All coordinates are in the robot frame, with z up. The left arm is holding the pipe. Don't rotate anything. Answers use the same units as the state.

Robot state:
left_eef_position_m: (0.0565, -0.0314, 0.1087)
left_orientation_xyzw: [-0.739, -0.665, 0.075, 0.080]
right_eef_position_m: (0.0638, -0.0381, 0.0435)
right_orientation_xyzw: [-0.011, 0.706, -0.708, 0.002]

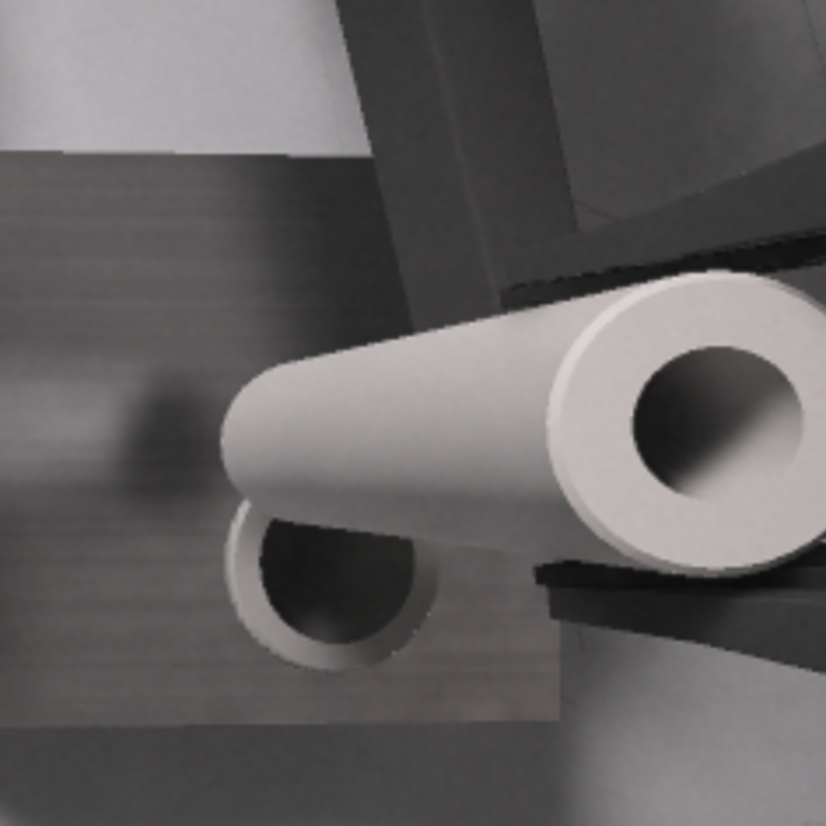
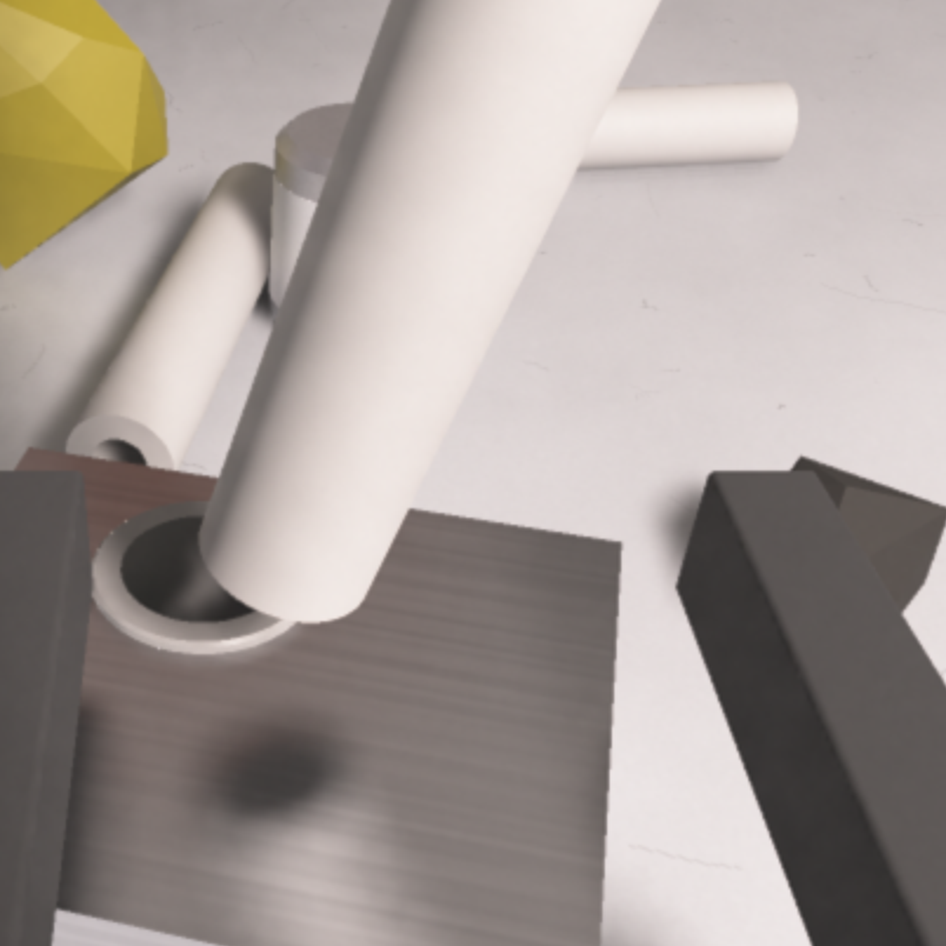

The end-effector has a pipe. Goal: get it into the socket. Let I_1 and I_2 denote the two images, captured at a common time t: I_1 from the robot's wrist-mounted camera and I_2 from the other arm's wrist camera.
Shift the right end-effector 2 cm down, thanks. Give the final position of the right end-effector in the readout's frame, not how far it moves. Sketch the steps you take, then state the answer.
Now at (0.0638, -0.0381, 0.0435)
Move by (0.0000, 0.0000, -0.0200)
x: 0.0638 + 0.0000 = 0.0638
y: -0.0381 + 0.0000 = -0.0381
z: 0.0435 - 0.0200 = 0.0235
Answer: (0.0638, -0.0381, 0.0235)

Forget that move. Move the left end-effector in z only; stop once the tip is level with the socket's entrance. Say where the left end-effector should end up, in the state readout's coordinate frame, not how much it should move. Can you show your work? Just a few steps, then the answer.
Now at (0.0565, -0.0314, 0.1087)
Move by (0.0000, 0.0000, -0.0138)
x: 0.0565 + 0.0000 = 0.0565
y: -0.0314 + 0.0000 = -0.0314
z: 0.1087 - 0.0138 = 0.0949
Answer: (0.0565, -0.0314, 0.0949)
